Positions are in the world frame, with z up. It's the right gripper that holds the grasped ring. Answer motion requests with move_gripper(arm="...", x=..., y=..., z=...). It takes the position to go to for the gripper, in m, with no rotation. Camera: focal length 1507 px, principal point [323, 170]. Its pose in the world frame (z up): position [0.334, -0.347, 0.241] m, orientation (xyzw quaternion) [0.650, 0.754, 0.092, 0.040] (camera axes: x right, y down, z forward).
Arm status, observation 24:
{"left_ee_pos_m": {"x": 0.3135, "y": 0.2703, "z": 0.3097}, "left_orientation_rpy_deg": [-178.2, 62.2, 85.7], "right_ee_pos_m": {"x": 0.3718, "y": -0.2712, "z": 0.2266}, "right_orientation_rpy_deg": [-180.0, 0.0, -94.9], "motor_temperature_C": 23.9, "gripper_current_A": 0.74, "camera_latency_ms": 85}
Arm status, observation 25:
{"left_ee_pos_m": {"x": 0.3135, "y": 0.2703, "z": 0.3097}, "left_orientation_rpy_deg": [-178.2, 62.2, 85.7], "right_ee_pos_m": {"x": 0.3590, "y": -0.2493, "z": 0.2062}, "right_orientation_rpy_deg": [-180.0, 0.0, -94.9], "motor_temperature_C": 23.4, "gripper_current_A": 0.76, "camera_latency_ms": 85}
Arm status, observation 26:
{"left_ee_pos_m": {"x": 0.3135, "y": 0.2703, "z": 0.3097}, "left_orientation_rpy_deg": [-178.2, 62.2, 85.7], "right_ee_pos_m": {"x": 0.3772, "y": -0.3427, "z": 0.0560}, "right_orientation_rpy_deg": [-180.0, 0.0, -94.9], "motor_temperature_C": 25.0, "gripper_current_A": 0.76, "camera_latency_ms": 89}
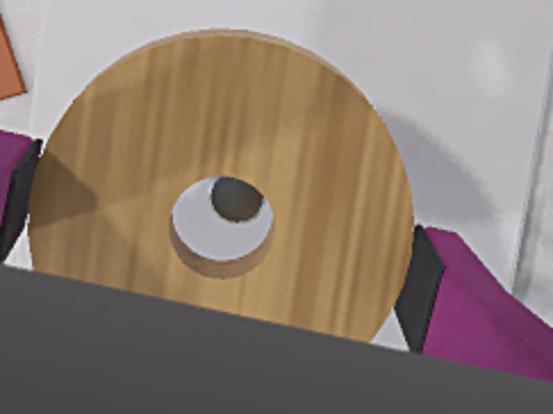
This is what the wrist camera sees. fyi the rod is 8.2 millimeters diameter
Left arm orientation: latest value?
[-178.2, 62.2, 85.7]
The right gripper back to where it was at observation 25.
move_gripper(arm="right", x=0.3590, y=-0.2493, z=0.2062)
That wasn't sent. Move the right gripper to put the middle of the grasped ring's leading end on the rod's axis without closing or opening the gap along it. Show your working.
Now at {"x": 0.3772, "y": -0.3427, "z": 0.0560}
Move by {"x": -0.0001, "y": 0.0019, "z": 0.0000}
x: 0.3772 - 0.0001 = 0.3771
y: -0.3427 + 0.0019 = -0.3408
z: 0.0560 + 0.0000 = 0.0560
Answer: move_gripper(arm="right", x=0.3771, y=-0.3408, z=0.0560)
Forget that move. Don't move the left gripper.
move_gripper(arm="left", x=0.3135, y=0.2703, z=0.3097)
